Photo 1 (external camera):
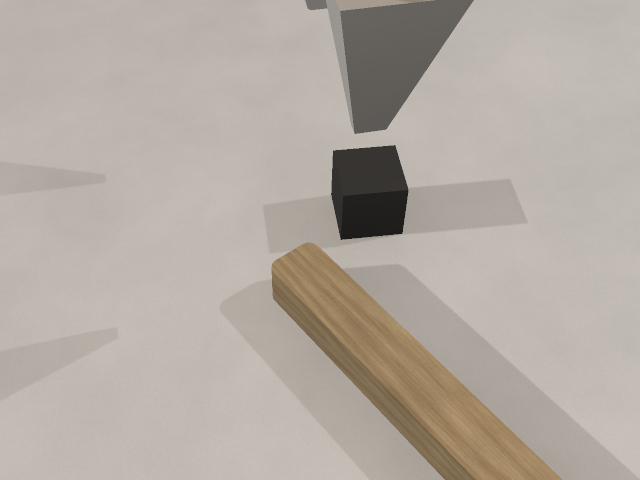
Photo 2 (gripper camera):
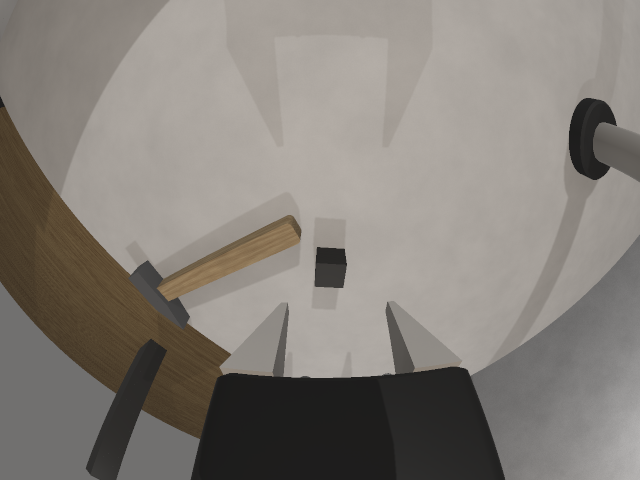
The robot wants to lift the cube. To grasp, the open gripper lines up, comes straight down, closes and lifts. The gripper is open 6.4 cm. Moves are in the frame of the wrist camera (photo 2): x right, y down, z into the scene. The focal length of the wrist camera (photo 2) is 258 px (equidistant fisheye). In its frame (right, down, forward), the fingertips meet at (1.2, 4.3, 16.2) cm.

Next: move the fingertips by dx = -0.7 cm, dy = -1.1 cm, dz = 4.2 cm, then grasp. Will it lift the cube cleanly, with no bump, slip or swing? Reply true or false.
false

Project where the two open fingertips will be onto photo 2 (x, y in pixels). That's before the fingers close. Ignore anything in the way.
(286, 280) and (365, 280)

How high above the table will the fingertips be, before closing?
3.1 cm
